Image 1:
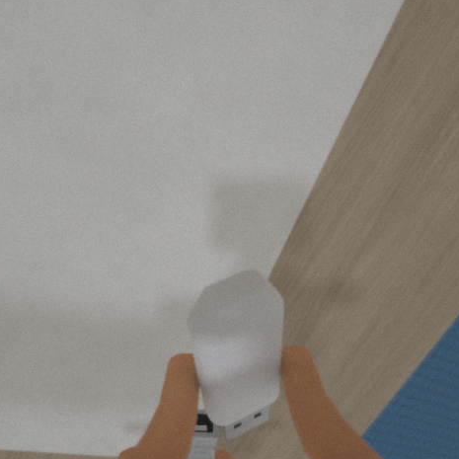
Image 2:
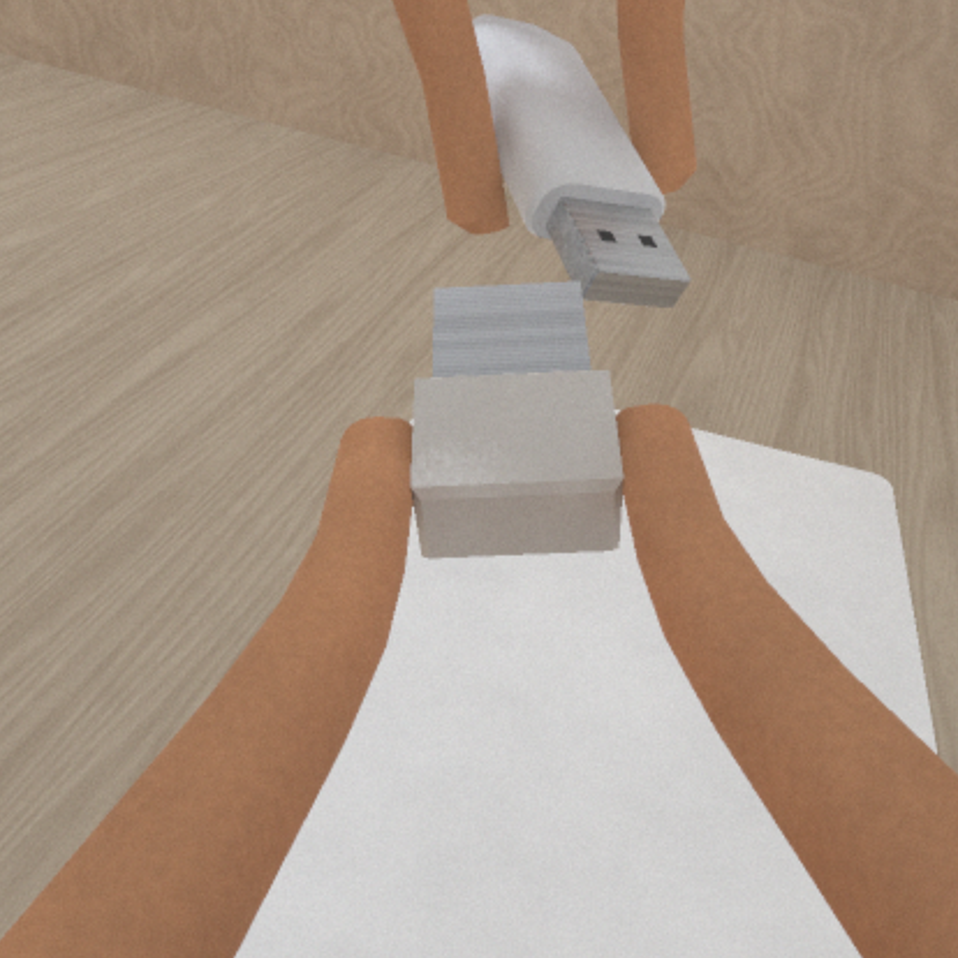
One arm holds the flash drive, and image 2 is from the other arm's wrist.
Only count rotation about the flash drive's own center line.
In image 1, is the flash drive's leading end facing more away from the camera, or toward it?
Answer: Away
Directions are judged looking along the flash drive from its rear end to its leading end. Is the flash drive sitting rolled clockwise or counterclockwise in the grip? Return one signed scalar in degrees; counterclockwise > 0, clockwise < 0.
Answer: 24.8
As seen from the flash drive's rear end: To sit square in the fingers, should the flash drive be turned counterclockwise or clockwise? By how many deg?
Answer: 24.8° clockwise
